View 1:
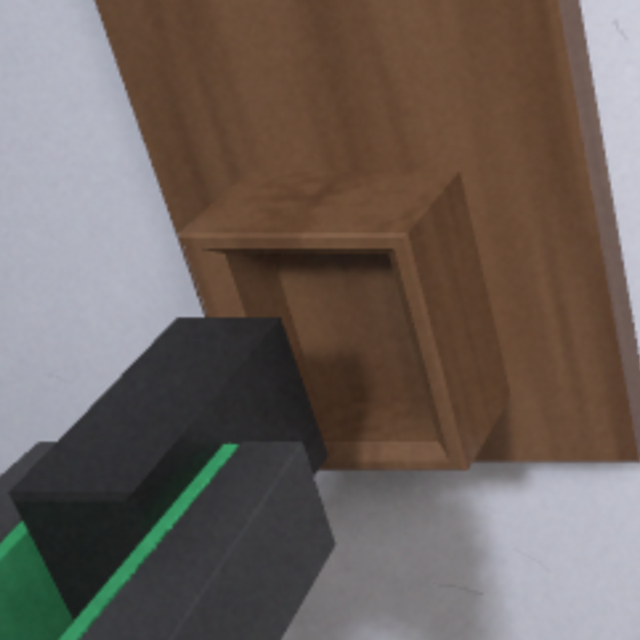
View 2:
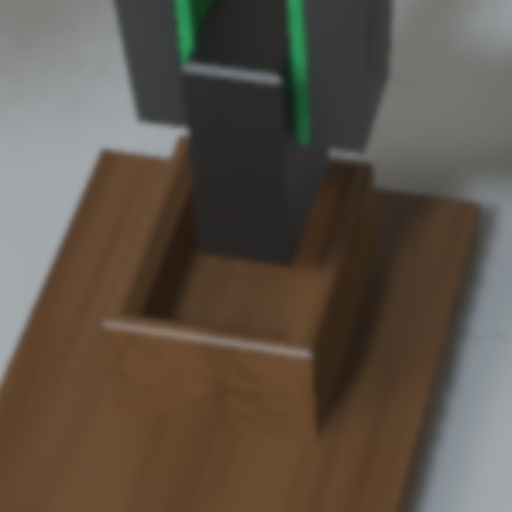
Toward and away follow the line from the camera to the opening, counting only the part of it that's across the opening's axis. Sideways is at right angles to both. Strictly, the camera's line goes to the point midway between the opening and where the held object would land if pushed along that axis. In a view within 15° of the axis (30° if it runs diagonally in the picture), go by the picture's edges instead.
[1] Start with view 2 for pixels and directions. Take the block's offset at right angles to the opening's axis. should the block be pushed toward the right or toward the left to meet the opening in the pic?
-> toward the left

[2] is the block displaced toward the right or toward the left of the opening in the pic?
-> toward the right

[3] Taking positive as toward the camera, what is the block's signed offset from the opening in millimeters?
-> +2.9 mm

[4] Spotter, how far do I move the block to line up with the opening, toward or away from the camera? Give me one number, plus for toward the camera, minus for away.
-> -2.9 mm

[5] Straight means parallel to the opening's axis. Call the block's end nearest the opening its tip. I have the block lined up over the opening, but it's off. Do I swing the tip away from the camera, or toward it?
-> Away from the camera.

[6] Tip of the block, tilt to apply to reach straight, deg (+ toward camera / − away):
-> -2°
